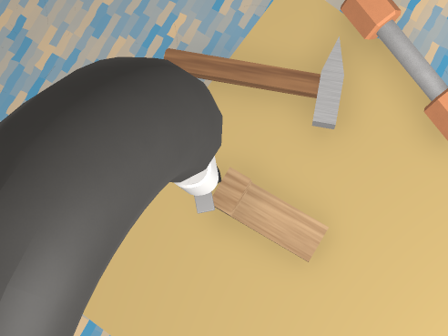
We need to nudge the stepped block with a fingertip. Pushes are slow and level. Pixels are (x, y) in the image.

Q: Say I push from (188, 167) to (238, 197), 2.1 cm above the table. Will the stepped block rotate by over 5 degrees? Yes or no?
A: No
